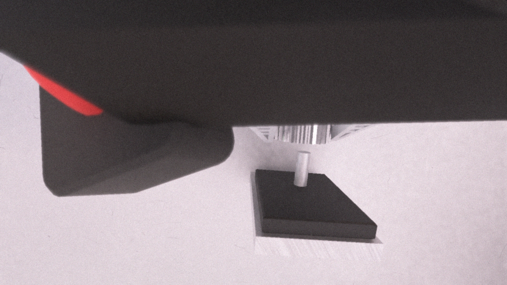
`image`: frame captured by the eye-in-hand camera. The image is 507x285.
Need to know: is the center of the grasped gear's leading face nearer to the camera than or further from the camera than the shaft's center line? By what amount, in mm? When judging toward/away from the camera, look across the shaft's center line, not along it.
Can't tell exactly from this view: probably between 8.0 mm nearer and 7.0 mm further. I'd look again from closer, or from another side.

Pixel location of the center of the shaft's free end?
(304, 152)

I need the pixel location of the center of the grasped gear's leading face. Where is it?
(300, 139)

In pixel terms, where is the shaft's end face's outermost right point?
(310, 152)

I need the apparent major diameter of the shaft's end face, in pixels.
13

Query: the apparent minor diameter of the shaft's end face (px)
2

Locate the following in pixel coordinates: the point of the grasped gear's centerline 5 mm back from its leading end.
(301, 131)

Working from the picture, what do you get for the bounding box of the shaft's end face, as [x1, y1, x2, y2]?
[297, 150, 310, 153]

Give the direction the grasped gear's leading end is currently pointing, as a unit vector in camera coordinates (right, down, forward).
[-0.05, 0.98, 0.17]

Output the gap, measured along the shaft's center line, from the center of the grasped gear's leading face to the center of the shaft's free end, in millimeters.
8.8

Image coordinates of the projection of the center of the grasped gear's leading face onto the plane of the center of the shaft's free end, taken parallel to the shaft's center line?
(299, 152)
